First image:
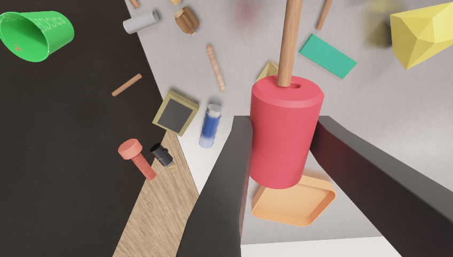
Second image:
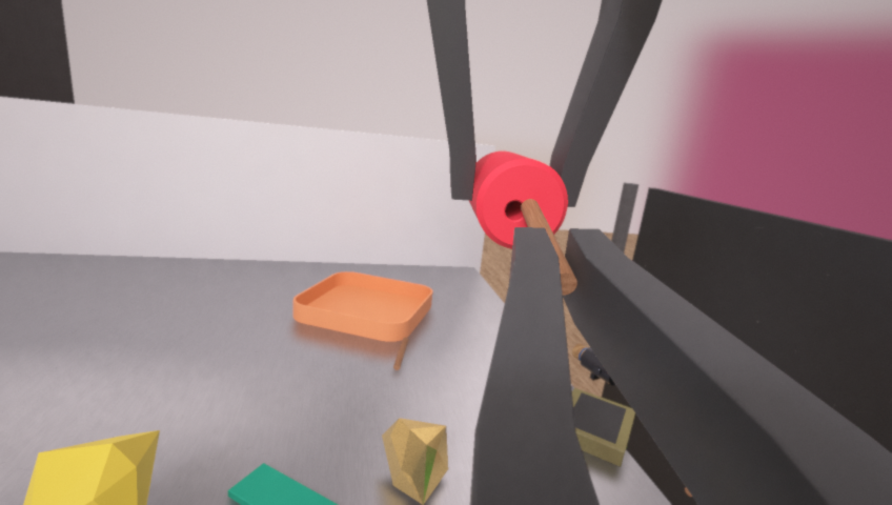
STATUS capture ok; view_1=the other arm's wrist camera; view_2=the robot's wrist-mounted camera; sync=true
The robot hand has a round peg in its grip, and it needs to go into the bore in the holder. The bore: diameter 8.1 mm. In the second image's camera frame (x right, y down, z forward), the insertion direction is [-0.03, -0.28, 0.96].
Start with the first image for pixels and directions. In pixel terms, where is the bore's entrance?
(292, 84)
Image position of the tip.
(283, 85)
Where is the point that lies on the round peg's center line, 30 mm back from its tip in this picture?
(291, 21)
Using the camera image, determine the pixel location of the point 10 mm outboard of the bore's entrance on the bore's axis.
(295, 66)
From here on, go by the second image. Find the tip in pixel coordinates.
(529, 207)
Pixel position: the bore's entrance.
(515, 210)
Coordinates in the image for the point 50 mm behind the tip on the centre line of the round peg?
(556, 267)
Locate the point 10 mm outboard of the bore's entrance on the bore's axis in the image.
(520, 215)
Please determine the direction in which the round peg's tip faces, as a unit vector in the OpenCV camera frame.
[0.01, -0.45, 0.89]
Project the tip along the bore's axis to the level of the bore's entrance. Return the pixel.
(529, 207)
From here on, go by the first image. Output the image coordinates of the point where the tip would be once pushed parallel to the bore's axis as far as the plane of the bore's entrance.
(282, 86)
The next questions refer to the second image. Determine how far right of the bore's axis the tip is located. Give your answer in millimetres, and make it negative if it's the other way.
+5.6
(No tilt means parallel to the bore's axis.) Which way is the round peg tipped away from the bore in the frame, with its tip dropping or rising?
rising
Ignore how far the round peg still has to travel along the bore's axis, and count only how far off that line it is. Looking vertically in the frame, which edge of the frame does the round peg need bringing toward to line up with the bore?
The bottom edge
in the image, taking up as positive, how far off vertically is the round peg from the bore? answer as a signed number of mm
+1.6 mm
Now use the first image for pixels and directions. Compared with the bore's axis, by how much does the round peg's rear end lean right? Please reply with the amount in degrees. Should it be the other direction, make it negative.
-1
